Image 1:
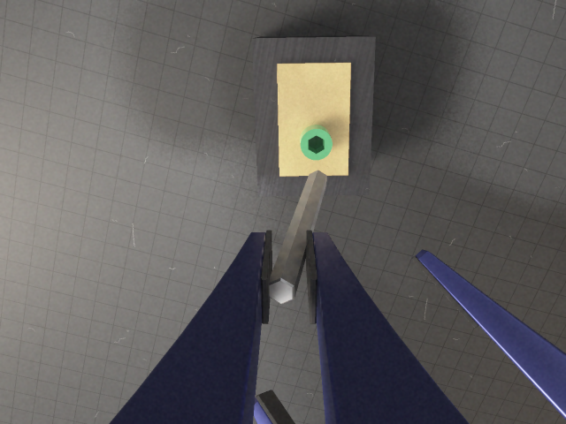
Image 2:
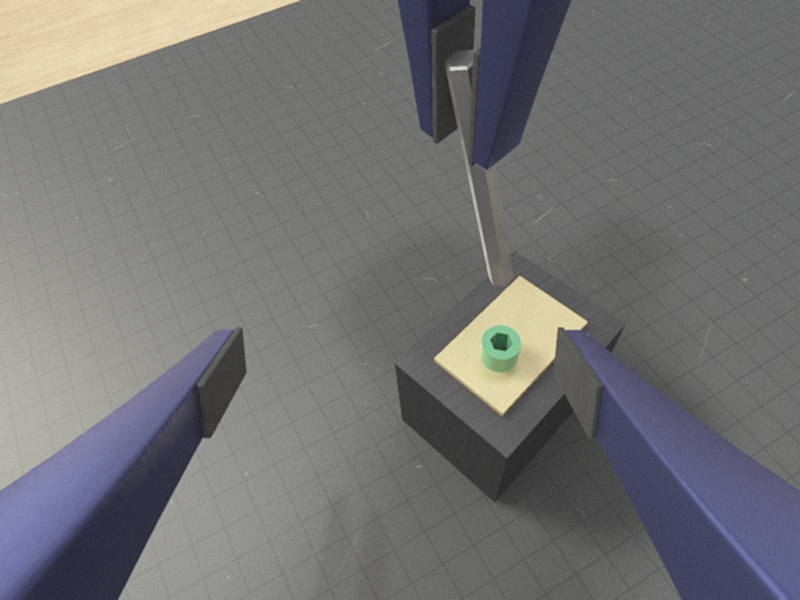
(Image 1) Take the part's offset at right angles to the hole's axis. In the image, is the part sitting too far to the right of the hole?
No

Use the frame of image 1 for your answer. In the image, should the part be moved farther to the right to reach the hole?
Yes

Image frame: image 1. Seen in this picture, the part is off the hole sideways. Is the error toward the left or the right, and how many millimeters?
Toward the left, 1.3 mm

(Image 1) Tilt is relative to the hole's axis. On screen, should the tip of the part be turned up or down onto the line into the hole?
down

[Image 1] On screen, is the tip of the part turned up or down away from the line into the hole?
up

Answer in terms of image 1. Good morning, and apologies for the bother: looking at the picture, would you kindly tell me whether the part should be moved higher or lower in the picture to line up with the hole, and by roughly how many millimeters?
Higher, by 3.5 mm

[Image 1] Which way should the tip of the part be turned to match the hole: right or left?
Left

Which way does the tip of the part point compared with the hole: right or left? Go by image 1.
Right
